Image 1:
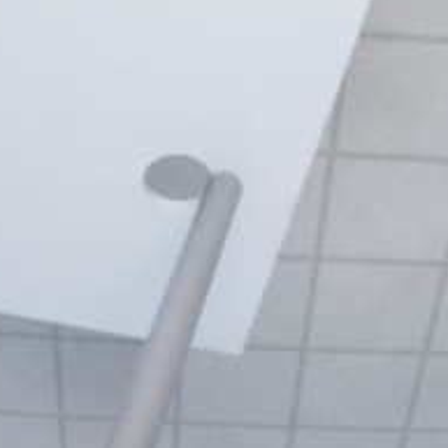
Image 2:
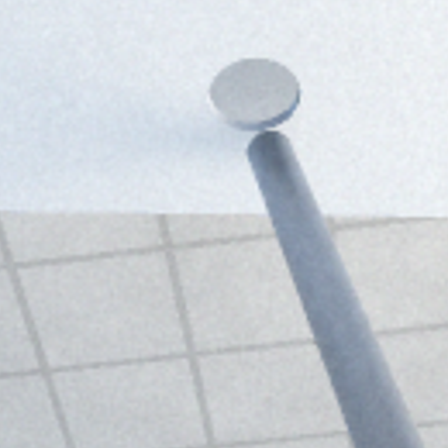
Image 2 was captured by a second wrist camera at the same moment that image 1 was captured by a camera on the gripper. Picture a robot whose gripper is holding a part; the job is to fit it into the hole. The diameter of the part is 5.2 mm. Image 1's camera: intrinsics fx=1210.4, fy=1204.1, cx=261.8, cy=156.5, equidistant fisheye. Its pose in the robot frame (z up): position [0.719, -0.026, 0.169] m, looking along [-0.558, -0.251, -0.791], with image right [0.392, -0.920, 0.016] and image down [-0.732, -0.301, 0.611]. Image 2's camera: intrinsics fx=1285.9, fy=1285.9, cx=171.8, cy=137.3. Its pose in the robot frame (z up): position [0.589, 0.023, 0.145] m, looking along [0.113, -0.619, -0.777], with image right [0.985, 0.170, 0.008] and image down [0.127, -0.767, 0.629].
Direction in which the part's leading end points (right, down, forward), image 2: [-0.12, -0.46, 0.88]
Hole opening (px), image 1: [178, 181]
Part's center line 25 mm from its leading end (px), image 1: [189, 283]
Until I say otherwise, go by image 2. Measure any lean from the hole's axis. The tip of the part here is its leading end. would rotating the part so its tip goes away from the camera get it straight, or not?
no
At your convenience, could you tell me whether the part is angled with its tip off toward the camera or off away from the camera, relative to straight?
Away
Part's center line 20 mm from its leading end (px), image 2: [307, 244]
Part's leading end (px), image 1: [224, 186]
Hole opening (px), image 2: [254, 95]
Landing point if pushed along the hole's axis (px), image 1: [225, 179]
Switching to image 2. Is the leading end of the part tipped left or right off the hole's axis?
Left
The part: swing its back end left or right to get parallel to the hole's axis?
Left
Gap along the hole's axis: 0.2 cm
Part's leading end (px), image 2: [269, 150]
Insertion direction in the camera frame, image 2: [-0.01, -0.63, 0.78]
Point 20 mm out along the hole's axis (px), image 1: [172, 275]
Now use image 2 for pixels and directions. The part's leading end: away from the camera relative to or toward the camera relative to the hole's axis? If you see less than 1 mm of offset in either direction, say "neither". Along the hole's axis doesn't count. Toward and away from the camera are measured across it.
Away
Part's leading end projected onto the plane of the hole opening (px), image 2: [268, 141]
